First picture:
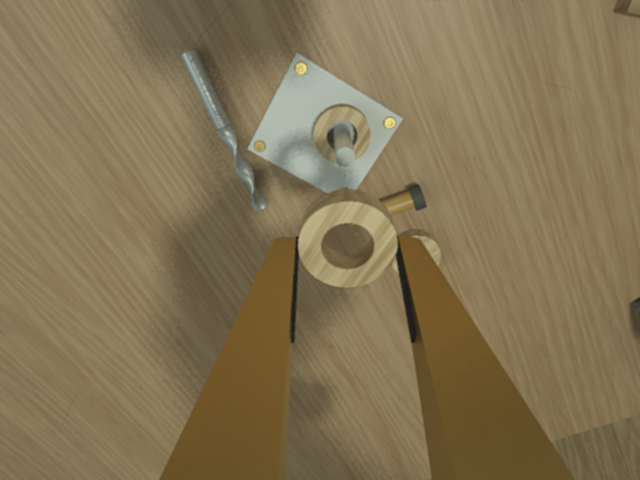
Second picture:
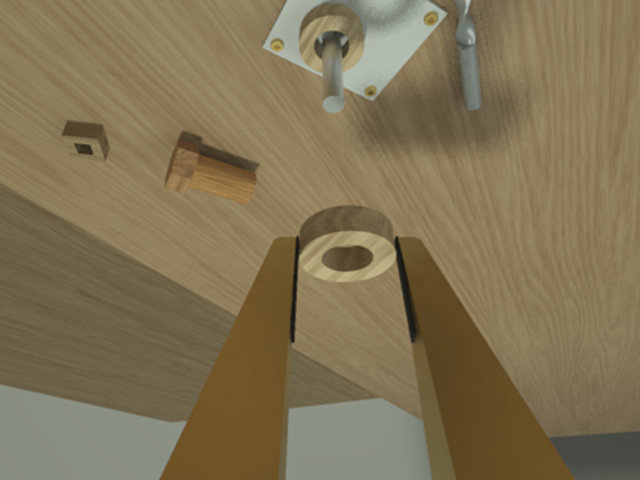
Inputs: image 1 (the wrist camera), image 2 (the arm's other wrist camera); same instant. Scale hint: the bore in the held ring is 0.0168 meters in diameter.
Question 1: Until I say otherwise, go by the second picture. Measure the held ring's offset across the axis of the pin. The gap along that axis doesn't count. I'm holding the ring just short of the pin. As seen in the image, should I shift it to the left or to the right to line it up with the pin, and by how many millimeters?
To the left, 2.7 mm
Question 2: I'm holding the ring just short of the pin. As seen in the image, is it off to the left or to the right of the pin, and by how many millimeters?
To the right, 2.7 mm
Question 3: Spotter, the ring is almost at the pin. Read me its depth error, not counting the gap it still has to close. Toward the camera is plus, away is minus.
+4.9 mm
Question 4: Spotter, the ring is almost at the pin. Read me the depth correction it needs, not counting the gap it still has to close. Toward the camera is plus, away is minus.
-4.9 mm
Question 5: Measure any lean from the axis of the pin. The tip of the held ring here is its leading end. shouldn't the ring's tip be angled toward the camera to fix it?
yes
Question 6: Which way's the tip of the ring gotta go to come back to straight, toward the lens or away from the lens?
Toward
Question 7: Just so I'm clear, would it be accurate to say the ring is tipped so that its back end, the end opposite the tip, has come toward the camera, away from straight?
Yes
